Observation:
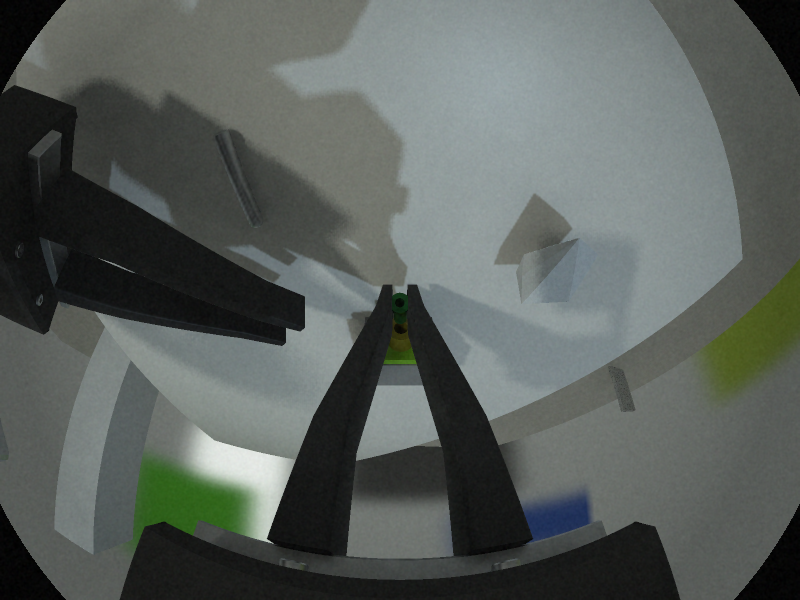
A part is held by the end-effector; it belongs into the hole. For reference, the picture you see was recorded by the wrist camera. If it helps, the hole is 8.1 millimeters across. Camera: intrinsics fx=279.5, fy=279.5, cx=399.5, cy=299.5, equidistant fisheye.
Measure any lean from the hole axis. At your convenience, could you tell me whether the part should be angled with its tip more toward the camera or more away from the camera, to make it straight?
Toward
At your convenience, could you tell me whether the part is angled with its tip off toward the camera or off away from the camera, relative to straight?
Away
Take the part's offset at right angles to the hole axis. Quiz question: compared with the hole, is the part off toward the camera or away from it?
Away from it
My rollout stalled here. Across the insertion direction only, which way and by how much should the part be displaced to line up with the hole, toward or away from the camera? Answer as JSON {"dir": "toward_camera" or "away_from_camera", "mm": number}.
{"dir": "toward_camera", "mm": 3.2}
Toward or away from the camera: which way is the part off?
Away from the camera
